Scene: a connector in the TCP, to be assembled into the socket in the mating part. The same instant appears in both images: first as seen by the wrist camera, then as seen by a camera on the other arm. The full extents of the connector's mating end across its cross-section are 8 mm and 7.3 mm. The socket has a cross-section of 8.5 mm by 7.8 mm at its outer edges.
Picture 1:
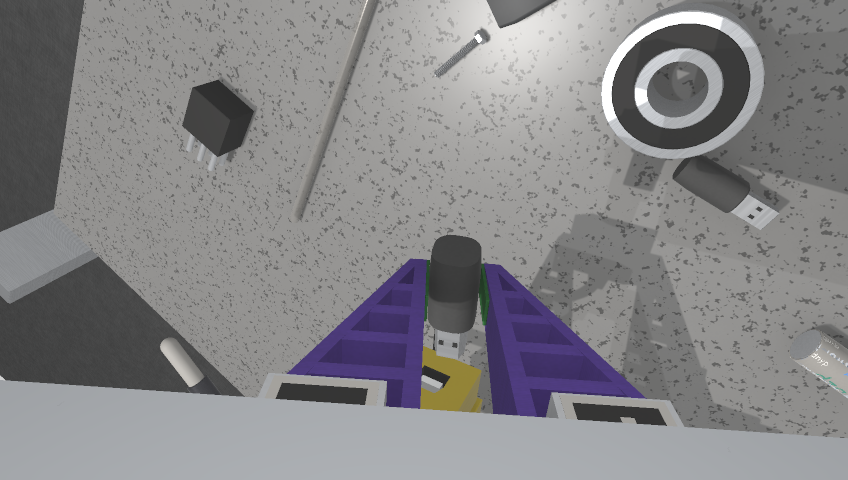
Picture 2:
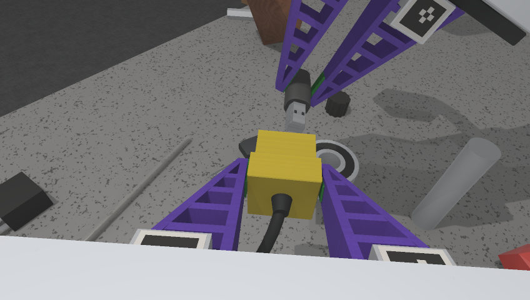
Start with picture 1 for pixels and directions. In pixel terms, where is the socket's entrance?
[431, 379]
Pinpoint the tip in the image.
[449, 347]
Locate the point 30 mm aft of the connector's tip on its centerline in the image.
[455, 262]
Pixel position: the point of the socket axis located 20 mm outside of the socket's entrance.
[436, 327]
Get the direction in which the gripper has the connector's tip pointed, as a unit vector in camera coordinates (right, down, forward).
[-0.01, 0.78, 0.62]
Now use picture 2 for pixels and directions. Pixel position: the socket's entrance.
[284, 150]
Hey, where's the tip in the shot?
[295, 127]
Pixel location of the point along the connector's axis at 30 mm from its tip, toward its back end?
[298, 81]
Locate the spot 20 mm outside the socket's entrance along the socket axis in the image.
[286, 118]
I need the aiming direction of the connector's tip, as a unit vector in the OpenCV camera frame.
[-0.10, 0.80, -0.59]
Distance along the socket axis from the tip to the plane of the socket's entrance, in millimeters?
14.8 mm
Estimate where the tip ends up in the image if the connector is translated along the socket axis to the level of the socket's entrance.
[295, 151]
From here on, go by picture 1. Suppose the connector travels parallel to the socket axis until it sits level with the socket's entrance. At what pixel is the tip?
[445, 385]
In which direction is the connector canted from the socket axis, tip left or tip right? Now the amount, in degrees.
Right, 2 degrees
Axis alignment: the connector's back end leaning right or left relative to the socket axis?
Left
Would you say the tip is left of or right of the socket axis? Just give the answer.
Right
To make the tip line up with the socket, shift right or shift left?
Left
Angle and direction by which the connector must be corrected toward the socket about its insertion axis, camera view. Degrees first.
14° clockwise
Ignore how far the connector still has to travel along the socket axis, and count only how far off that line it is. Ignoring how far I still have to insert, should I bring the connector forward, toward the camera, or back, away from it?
I should bring it back.
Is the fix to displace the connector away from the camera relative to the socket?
Yes
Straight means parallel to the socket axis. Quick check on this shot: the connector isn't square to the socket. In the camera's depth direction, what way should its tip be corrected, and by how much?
Toward the camera, 6°
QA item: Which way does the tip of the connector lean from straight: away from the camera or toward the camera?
The tip leans 6° away from the camera.
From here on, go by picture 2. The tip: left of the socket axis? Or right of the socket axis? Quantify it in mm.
Right, 4.3 mm
